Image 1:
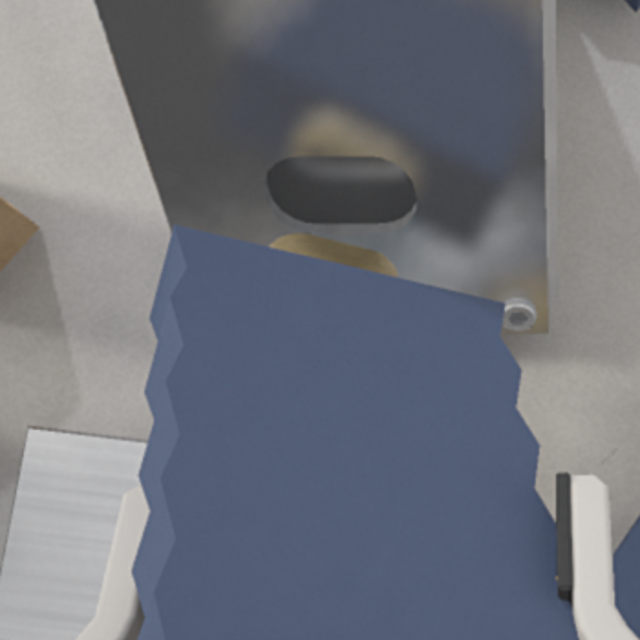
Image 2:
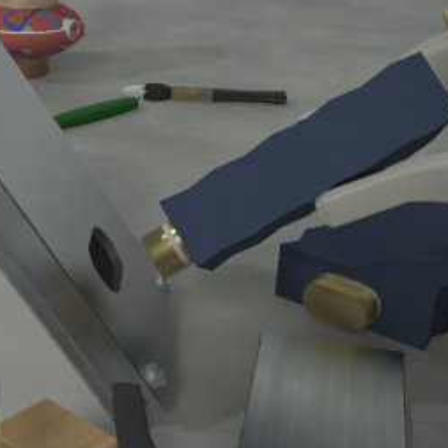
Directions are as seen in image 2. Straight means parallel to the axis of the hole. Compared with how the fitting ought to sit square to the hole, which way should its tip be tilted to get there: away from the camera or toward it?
Away from the camera
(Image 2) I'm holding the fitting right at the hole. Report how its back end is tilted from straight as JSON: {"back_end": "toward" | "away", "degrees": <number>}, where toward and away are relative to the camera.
{"back_end": "away", "degrees": 10}
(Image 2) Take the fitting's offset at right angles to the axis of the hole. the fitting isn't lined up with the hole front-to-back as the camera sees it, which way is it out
back, away from the camera
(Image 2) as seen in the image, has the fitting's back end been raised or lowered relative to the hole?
it's been raised.
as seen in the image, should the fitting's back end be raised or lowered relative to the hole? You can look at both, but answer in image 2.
it should be lowered.
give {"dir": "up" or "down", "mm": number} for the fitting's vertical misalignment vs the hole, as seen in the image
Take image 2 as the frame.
{"dir": "down", "mm": 5.6}
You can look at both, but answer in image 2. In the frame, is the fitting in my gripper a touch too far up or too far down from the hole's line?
down
